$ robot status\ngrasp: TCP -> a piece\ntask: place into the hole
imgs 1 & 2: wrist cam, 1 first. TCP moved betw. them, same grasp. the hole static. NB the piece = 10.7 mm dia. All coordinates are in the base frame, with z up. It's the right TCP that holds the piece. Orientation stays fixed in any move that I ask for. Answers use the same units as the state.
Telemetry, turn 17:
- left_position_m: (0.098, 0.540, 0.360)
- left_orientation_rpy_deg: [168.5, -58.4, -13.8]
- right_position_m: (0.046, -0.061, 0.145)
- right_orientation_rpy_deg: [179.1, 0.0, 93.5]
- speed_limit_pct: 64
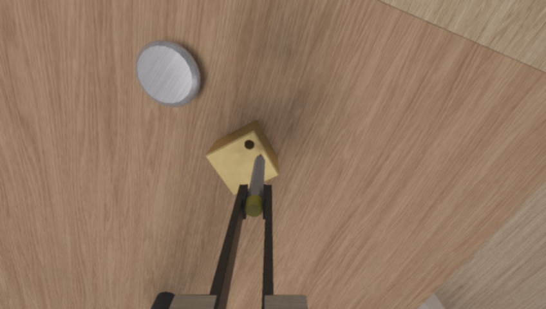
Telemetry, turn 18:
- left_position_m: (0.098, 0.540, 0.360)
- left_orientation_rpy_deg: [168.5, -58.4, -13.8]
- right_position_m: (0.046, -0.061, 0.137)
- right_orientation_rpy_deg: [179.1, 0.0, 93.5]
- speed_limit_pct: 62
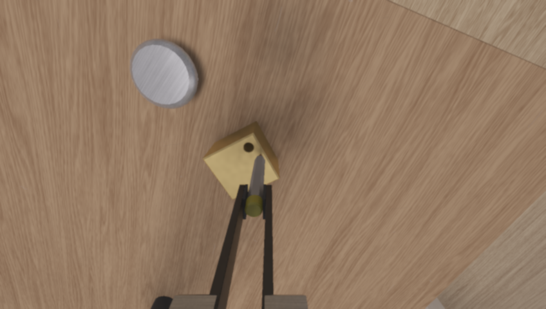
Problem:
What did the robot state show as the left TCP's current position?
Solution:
(0.098, 0.540, 0.360)
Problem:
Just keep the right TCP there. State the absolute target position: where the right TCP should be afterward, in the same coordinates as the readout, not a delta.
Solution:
(0.046, -0.061, 0.137)
